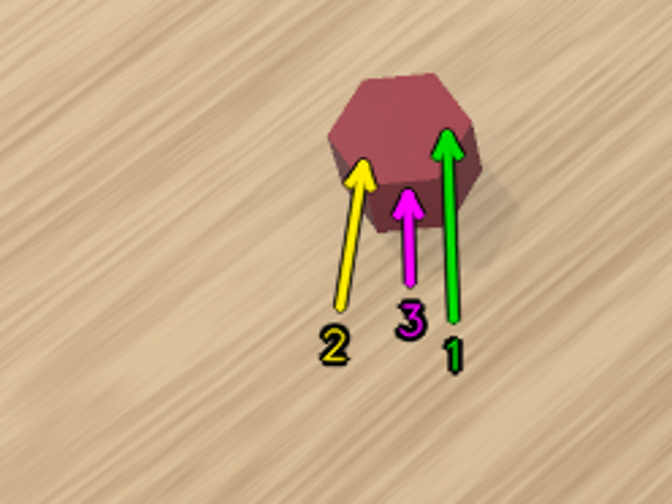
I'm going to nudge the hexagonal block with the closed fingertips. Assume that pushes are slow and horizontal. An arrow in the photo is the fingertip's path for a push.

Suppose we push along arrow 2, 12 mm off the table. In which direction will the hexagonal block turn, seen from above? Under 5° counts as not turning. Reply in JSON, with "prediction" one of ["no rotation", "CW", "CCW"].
{"prediction": "CW"}

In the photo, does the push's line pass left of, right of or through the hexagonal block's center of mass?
Left of it

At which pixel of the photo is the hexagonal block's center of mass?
(406, 153)

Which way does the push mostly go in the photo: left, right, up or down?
up

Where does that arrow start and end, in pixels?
From (340, 307) to (363, 164)
